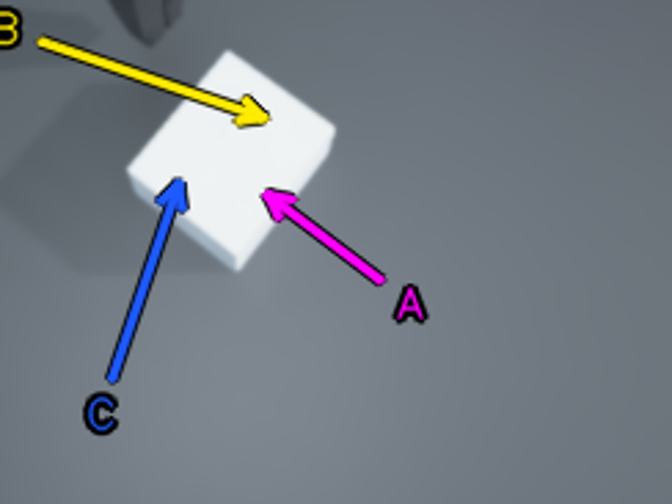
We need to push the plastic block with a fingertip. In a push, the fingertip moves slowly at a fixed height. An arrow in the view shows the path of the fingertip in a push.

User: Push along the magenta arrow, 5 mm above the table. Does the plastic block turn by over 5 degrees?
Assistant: No.
